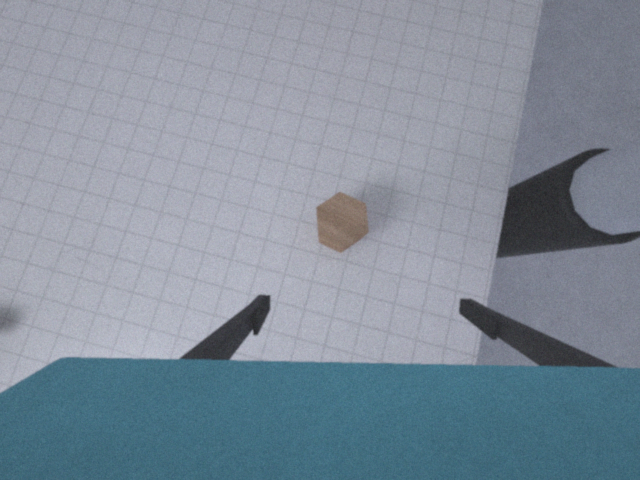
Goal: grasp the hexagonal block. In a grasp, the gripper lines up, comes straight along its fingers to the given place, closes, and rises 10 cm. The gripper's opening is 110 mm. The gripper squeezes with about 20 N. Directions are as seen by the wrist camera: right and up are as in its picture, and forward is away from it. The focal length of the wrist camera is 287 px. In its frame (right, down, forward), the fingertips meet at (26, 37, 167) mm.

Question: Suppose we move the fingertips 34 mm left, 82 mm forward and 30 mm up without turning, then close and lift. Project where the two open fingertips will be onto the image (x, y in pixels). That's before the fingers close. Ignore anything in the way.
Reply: (247, 246) and (373, 249)

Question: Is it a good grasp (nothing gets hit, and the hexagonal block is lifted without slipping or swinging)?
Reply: No

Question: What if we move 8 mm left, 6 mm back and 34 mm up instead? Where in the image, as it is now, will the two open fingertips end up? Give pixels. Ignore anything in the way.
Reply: (254, 245) and (449, 248)

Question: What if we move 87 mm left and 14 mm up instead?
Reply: (121, 278) and (309, 281)

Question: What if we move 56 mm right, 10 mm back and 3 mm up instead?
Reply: (369, 299) and (570, 303)

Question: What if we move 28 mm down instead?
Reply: (270, 349) and (458, 353)
